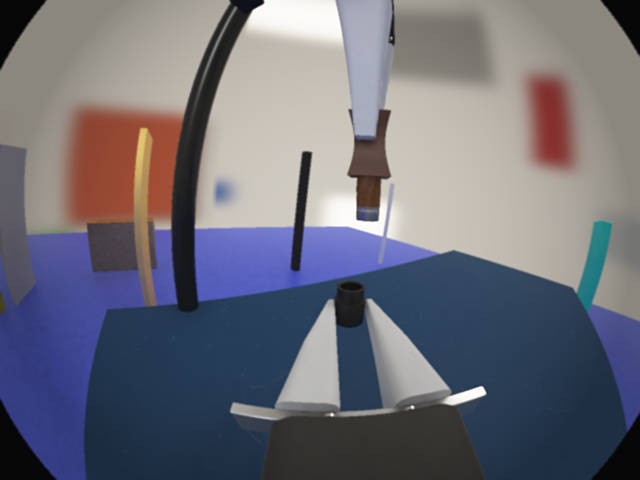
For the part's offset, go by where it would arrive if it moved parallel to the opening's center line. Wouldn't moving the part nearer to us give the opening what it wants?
No

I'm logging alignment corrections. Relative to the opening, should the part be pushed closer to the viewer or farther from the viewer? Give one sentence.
It should be pushed farther from the viewer.

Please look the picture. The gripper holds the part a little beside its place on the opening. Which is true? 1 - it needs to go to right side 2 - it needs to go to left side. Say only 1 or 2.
2
